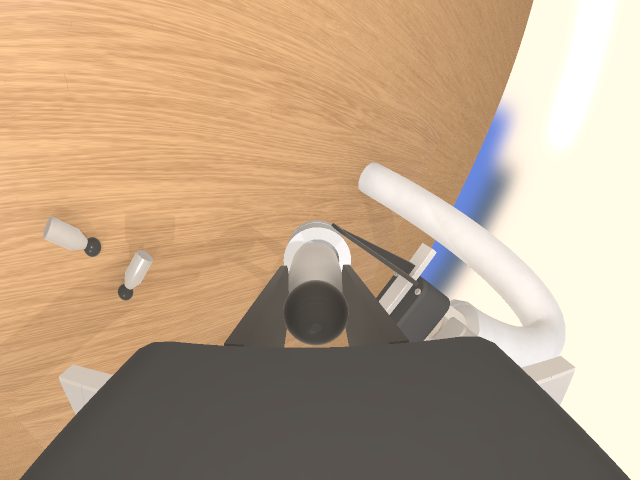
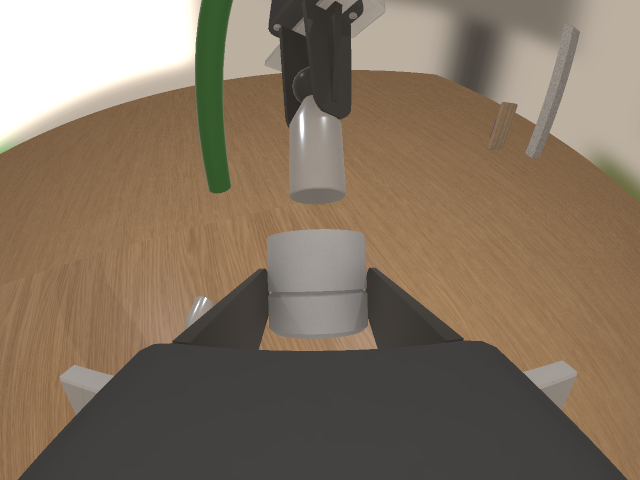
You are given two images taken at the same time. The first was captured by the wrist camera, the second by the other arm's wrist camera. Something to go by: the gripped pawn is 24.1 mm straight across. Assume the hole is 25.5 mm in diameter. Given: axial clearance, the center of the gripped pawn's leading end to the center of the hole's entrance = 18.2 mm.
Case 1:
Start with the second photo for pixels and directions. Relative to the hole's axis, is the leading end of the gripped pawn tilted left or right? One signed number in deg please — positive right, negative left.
0
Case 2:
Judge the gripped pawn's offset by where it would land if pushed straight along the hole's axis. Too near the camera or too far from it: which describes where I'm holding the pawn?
Too far from it.
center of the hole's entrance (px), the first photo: [317, 260]
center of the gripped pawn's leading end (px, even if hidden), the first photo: [315, 264]
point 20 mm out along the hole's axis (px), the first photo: [317, 270]
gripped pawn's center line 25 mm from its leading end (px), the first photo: [315, 280]
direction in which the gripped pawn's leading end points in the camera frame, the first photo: [-0.02, -0.18, 0.98]
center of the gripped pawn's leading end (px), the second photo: [317, 197]
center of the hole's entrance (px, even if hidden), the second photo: [315, 238]
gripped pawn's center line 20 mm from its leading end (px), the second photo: [316, 154]
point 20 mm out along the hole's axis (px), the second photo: [314, 191]
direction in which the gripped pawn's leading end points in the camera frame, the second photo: [0.03, 0.99, -0.15]
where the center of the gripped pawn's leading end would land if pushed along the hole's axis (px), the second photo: [319, 239]
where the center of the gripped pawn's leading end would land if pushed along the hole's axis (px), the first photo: [314, 256]
